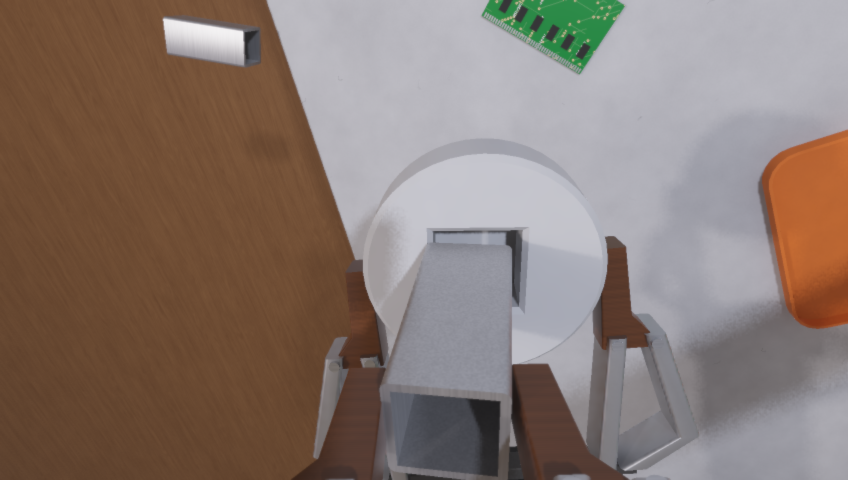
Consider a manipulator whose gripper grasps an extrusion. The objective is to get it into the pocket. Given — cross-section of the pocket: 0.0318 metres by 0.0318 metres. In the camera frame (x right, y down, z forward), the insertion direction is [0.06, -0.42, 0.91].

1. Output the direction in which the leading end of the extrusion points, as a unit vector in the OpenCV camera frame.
[0.16, -0.46, 0.87]
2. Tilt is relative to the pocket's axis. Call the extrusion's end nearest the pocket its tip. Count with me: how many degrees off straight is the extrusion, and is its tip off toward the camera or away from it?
2 degrees, toward the camera.
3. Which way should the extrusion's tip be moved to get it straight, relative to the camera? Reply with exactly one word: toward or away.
away
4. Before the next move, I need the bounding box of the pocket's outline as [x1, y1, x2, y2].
[432, 232, 523, 309]
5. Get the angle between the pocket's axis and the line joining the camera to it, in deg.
29°
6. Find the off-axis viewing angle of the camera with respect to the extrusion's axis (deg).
33°
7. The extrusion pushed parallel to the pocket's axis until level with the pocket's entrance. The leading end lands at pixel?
(468, 275)
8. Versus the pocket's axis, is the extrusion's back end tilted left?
Yes
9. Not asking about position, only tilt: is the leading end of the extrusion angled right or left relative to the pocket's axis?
Right
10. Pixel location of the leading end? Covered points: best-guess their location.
(468, 280)
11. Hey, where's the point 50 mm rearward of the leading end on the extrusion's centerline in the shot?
(453, 379)
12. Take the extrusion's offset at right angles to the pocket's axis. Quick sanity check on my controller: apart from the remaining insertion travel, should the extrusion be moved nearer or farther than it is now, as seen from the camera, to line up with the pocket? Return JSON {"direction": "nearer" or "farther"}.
{"direction": "nearer"}
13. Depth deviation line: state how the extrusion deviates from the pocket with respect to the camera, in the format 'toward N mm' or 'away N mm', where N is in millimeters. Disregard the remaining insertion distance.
away 1 mm
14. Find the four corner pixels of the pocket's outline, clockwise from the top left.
(432, 233), (523, 232), (519, 309), (435, 309)
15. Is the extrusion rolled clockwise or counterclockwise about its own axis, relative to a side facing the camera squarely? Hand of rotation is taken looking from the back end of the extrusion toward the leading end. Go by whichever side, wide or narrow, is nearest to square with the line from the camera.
Counterclockwise
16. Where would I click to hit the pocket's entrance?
(477, 272)
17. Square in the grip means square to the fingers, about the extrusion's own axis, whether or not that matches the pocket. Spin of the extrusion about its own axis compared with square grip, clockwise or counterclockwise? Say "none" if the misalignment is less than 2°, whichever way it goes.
none
